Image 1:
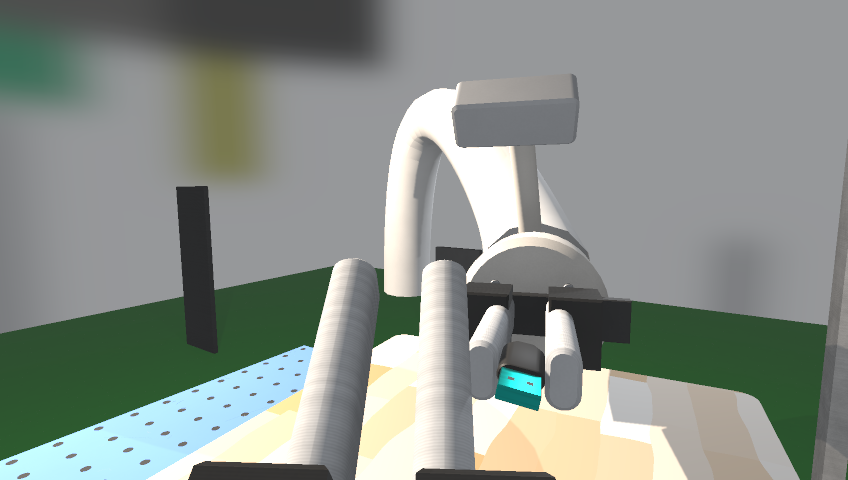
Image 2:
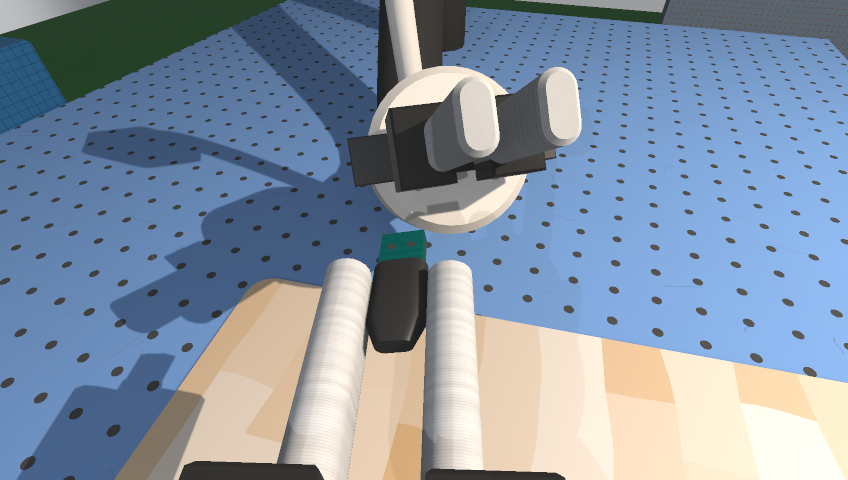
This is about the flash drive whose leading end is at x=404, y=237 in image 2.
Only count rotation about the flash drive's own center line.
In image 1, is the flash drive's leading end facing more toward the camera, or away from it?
toward
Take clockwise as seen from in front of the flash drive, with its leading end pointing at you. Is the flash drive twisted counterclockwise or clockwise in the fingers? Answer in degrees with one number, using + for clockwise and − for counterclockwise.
10.2
